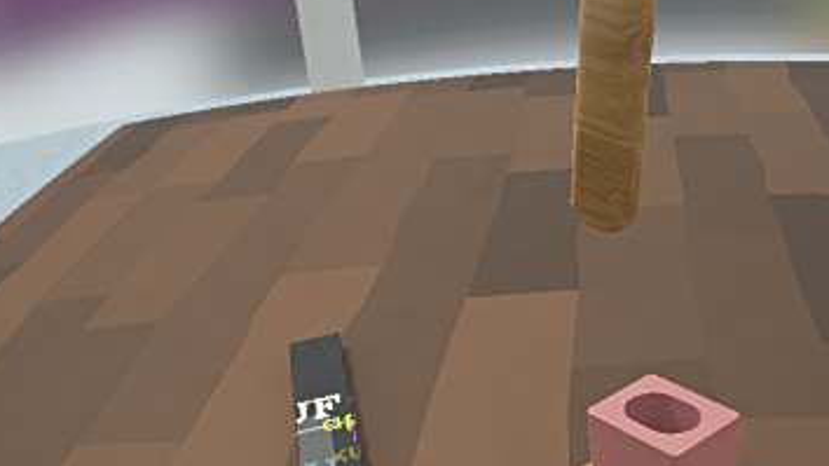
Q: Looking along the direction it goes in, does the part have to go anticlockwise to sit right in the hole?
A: No

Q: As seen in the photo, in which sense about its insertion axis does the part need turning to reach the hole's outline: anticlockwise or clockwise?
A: clockwise

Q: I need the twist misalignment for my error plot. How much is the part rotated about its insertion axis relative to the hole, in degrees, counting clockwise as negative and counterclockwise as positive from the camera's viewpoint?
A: 8°

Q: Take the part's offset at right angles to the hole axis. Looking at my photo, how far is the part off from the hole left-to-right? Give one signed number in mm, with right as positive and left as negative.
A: -11.6 mm

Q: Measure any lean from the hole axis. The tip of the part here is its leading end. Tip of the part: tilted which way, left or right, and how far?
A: 7° to the left

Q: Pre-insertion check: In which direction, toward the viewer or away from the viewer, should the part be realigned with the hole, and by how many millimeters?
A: Toward the viewer, 4.3 mm

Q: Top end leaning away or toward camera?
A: toward

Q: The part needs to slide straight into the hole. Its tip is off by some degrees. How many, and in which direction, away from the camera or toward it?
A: 7 degrees, away from the camera.

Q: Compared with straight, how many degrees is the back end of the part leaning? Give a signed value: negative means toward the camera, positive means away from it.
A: -7°
